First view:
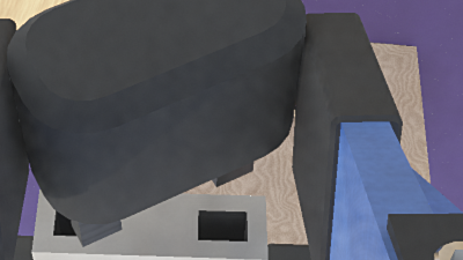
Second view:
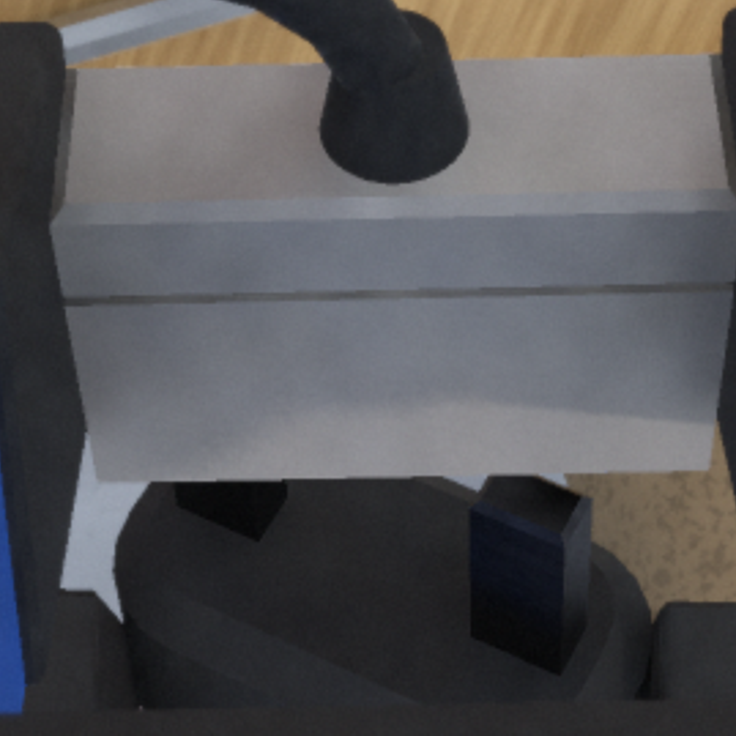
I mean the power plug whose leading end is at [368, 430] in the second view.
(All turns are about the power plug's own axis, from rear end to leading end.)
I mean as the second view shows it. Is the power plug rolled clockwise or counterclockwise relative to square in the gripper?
Clockwise
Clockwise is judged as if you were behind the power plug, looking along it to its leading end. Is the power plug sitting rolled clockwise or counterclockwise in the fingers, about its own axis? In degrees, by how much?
Counterclockwise, 26°
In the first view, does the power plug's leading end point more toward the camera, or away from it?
Away
